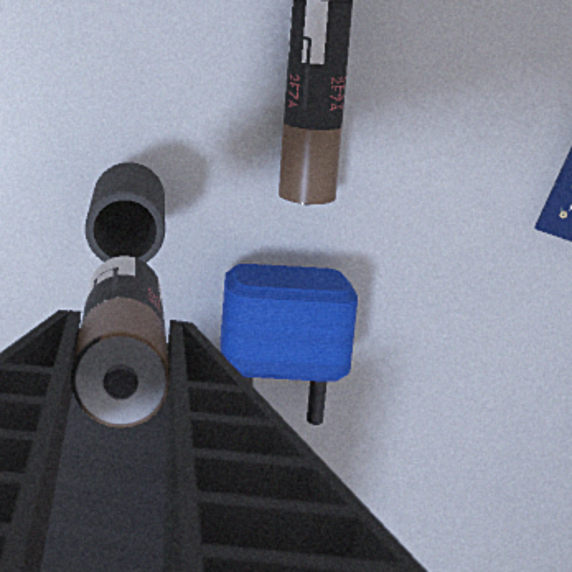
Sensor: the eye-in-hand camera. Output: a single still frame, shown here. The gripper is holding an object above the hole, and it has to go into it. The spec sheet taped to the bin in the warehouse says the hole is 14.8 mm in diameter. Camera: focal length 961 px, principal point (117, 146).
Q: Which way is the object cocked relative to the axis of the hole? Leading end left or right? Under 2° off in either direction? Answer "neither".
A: neither
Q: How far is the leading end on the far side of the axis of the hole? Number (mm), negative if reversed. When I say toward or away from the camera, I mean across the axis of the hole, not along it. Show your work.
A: Leading end at (124, 291), hole at (124, 230)
Gap along the axis ≈ 36.5 mm
Pushed straight in, it lands at (130, 234)
Its miss has a component of 3.3 px to the far side
Scale that way ≈ 4.12 px/mm
Offset = 3.3 / 4.12 = 0.8 mm
=> 0.8
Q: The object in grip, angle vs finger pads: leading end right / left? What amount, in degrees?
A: 1° left
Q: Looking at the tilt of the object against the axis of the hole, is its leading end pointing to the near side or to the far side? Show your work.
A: Leading end at (124, 291)
50 mm back along its center line: (120, 380)
If it were straight, that would be at (111, 418)
The difference has a component of 37.2 px to the near side
At about 6.38 px/mm, that's 37.2 / 6.38 = 5.8 mm
Its tail end leans asin(5.8 / 50) = 7° that way, so its leading end points to the far side
=> Far side
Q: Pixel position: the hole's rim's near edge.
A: (128, 200)
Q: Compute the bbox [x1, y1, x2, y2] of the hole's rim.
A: [93, 200, 156, 260]
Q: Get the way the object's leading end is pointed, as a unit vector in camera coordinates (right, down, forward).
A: [0.02, -0.10, 0.99]
